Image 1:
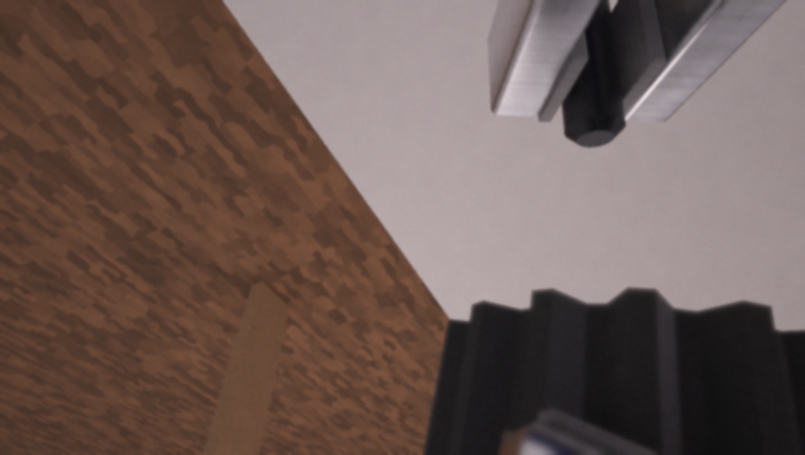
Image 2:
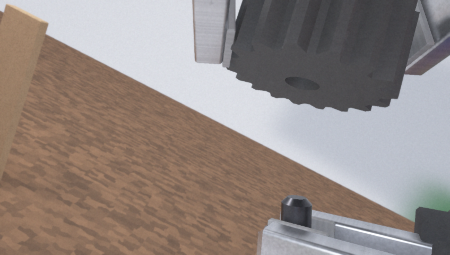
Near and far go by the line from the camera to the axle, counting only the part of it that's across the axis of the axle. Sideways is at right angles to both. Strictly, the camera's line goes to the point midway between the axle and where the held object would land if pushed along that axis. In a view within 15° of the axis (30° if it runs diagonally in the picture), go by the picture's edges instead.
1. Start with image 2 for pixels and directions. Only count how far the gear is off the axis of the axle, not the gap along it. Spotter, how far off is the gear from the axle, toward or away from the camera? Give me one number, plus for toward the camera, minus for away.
+1.3 mm
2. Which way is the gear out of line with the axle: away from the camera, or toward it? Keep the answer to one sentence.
It is out of line toward the camera.
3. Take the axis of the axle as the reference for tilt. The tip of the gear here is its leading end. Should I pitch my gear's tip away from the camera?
Yes.
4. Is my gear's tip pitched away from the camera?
No.
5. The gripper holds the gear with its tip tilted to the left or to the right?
The tip is tilted to the left.
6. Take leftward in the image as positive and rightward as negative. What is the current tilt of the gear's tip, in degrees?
13.5°
